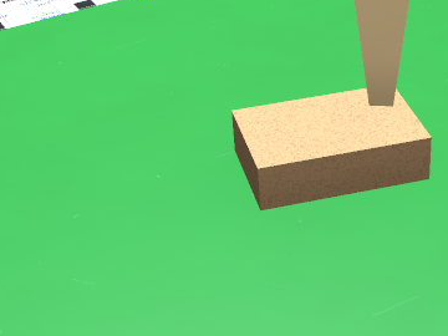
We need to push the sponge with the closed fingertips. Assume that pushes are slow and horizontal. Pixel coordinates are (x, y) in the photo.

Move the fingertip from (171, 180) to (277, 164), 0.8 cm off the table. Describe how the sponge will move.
It slides along with almost no turn.

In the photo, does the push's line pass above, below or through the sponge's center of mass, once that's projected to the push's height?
Through it

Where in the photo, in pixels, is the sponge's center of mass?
(329, 144)

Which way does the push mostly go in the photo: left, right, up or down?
right
